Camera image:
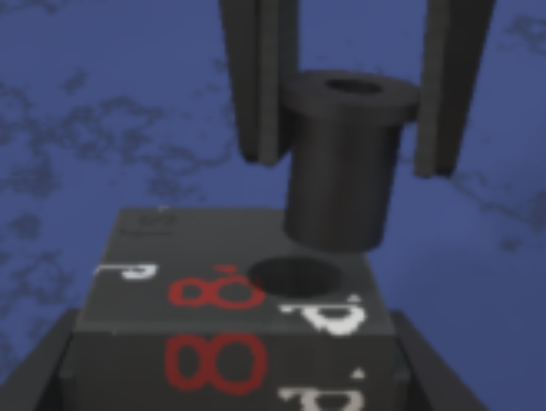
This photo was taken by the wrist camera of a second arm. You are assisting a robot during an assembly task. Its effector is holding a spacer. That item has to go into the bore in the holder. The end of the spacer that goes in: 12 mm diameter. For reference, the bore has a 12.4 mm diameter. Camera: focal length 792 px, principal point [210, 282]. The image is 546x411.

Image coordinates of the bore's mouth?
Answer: [295, 276]
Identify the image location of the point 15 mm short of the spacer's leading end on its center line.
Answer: [351, 109]
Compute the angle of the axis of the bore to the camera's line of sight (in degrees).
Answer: 65 degrees
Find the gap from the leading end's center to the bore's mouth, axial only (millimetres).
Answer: 6.3 mm
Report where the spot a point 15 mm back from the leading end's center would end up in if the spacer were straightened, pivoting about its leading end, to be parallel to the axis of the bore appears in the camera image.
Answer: [340, 108]
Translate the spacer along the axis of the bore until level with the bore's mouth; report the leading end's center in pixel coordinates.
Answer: [329, 279]
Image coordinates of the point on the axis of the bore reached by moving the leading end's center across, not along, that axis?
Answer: [297, 229]
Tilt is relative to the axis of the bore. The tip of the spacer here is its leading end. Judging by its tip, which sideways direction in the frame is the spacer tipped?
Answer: Left
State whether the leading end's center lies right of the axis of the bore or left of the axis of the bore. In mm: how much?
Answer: right, 4.2 mm
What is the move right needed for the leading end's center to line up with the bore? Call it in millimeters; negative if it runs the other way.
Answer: -4.2
